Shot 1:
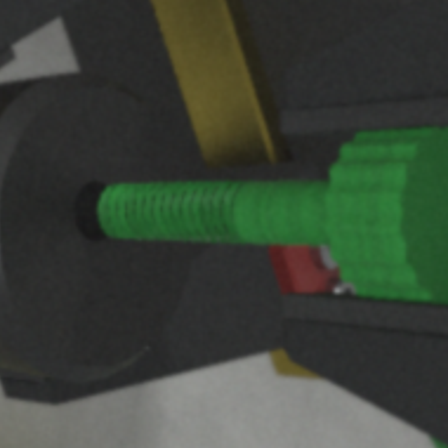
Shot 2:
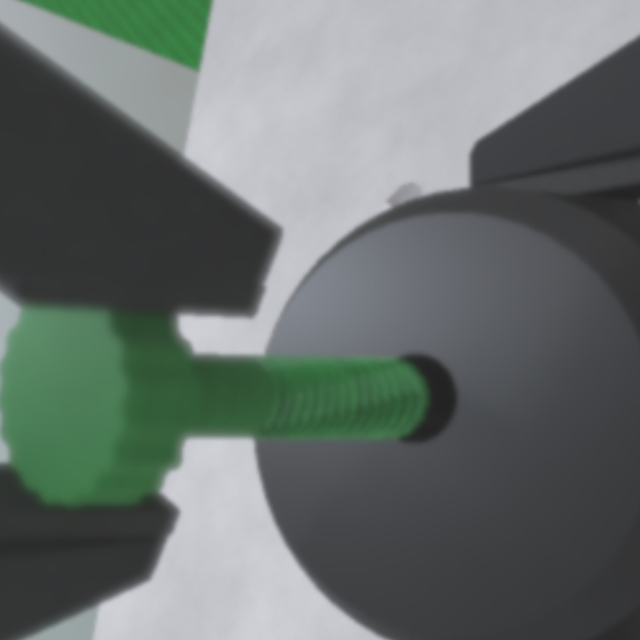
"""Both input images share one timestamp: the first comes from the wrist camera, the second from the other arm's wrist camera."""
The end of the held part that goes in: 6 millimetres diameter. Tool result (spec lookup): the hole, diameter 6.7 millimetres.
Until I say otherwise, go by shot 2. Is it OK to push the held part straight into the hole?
Yes. It's lined up and straight, so push it straight in.
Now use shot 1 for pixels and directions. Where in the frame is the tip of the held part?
x=115, y=210
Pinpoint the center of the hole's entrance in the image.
x=95, y=211
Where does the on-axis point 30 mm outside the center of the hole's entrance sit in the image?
x=437, y=213
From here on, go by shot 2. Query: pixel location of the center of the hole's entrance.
x=413, y=398
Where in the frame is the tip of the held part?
x=392, y=398
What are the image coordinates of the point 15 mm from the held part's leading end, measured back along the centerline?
x=225, y=396
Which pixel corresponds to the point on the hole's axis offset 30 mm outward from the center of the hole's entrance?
x=64, y=392
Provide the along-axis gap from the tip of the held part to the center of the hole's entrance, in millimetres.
2.2
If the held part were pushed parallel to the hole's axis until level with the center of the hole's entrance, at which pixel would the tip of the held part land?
x=416, y=399
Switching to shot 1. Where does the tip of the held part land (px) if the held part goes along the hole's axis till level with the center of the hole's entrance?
x=96, y=210
